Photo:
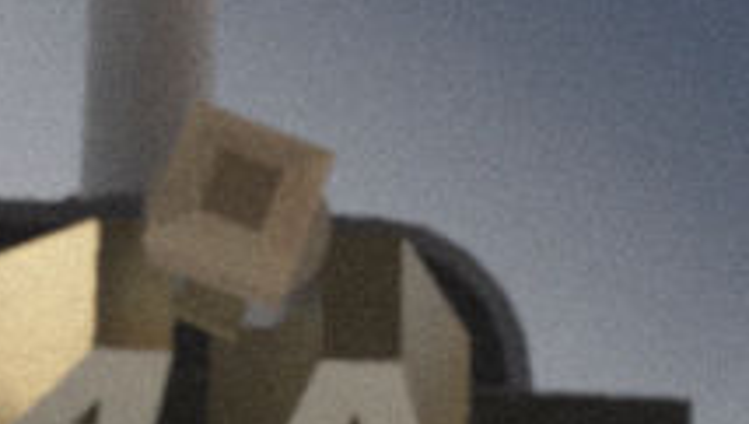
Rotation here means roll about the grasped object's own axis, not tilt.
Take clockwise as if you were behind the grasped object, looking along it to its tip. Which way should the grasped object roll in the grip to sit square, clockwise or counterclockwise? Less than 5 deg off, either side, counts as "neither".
Clockwise
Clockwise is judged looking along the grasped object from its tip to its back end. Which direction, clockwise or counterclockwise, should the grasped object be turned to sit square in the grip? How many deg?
19 deg counterclockwise
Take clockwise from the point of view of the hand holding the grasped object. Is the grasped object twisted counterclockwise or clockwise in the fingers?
Counterclockwise
